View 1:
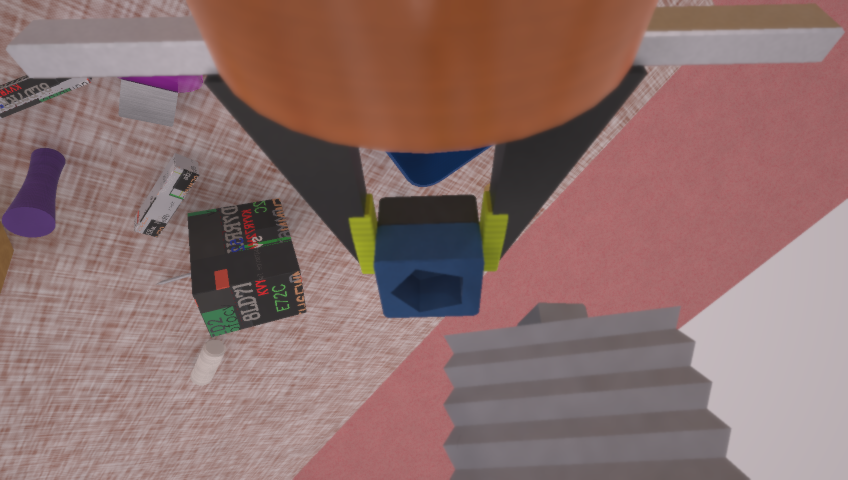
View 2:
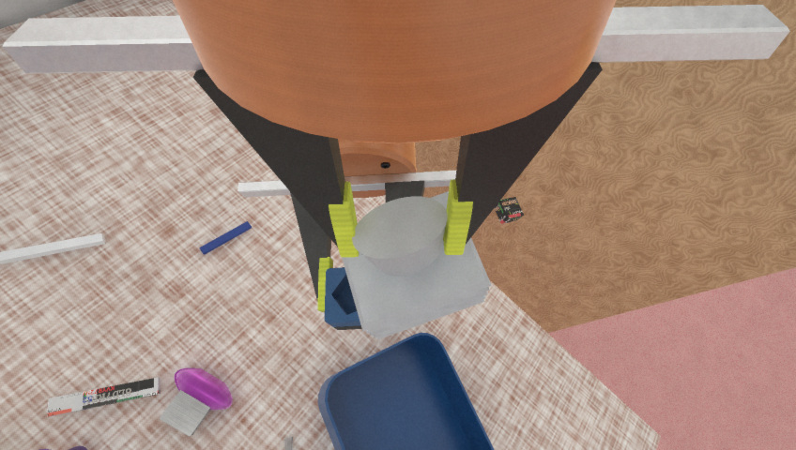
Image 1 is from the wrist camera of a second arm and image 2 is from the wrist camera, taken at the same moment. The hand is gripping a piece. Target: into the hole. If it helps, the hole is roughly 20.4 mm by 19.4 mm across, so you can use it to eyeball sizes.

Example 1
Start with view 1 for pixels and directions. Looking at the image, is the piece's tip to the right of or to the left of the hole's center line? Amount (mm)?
31 mm right
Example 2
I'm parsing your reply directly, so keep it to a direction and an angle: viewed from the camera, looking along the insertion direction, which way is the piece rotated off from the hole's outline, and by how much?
counterclockwise 16°
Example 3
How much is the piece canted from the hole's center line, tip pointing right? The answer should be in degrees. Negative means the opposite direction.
2
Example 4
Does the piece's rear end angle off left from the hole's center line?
Yes
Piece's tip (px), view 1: (553, 318)
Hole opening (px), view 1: (430, 291)
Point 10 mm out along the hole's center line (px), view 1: (430, 324)
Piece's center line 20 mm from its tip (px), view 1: (568, 398)
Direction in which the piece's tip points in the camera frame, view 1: [0.03, -0.76, 0.65]
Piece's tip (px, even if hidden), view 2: (417, 283)
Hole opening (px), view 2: (353, 293)
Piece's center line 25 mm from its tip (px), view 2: (413, 268)
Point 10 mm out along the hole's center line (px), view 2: (349, 288)
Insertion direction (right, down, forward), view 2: [0.07, 0.39, 0.92]
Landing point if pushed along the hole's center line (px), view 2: (418, 288)
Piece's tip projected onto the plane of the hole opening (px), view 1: (546, 287)
